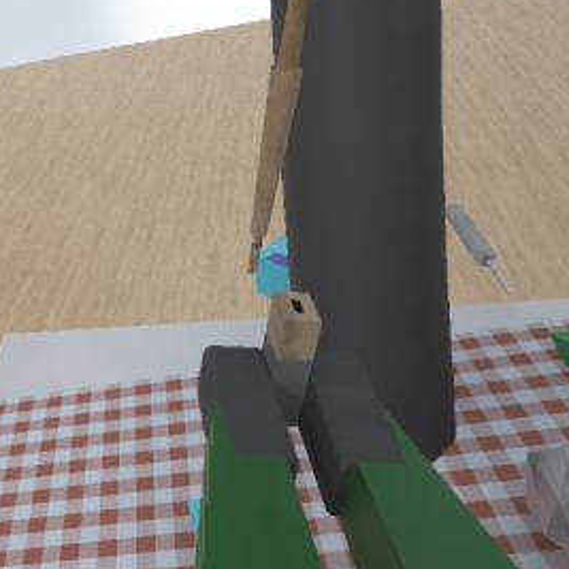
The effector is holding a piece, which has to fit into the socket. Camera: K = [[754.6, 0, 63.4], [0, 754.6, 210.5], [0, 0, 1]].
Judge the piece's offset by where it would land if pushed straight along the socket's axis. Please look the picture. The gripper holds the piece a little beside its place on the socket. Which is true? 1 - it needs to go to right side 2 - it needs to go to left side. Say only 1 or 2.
1

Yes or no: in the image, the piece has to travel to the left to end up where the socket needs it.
No

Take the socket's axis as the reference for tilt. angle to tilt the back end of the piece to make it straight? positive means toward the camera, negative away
+6°

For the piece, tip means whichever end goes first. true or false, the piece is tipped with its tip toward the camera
true

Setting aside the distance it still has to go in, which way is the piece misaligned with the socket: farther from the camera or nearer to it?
Farther
